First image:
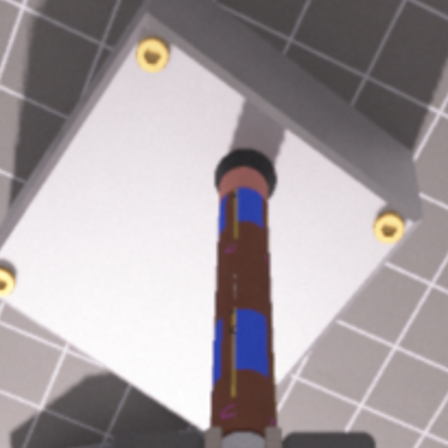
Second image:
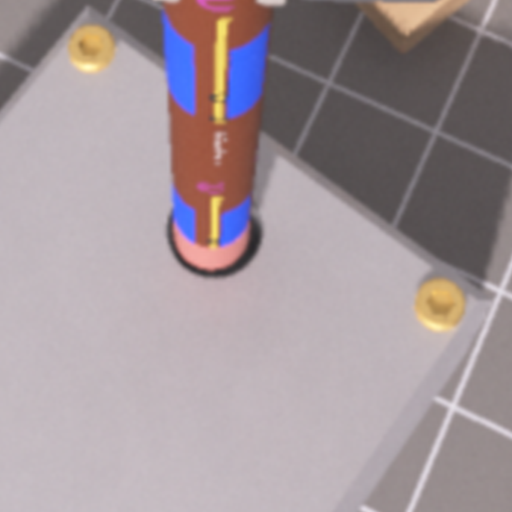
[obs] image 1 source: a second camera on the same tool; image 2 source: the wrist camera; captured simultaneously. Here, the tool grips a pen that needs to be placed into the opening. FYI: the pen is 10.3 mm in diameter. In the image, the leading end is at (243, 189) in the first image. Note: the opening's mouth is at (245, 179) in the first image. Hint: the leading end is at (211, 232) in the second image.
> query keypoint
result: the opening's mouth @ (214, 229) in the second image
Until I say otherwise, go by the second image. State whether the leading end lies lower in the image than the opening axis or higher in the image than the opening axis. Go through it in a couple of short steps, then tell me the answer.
Leading end at (211, 232), opening at (214, 229)
Gap along the axis ≈ 2.9 mm
Pushed straight in, it lands at (212, 237)
Its miss has a component of 8.0 px down in the image
Scale that way ≈ 7.12 px/mm
Offset = 8.0 / 7.12 = 1.1 mm
Final answer: Lower

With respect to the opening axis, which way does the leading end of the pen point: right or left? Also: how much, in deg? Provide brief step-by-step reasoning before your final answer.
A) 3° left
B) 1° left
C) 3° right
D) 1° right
Leading end at (211, 232)
50 mm back along its center line: (214, 128)
If it were straight, that would be at (193, 131)
The difference has a component of 21.6 px right
At about 8.8 px/mm, that's 21.6 / 8.8 = 2.5 mm
Its back end leans asin(2.5 / 50) = 3° that way, so its leading end points left
Final answer: A

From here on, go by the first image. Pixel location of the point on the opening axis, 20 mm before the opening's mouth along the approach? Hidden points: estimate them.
(240, 214)

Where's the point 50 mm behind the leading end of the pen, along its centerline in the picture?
(243, 286)

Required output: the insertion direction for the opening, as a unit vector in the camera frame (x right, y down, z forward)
[0.05, -0.55, 0.83]

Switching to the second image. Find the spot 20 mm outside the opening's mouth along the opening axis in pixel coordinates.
(208, 194)

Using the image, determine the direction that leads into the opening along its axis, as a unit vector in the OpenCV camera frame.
[0.03, 0.44, 0.90]

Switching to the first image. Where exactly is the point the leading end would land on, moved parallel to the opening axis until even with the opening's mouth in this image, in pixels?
(244, 184)

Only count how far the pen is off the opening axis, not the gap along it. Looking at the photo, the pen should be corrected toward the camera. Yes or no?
Yes

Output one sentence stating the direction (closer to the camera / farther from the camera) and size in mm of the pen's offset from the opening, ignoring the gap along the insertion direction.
The pen is 1.2 mm farther from the camera.
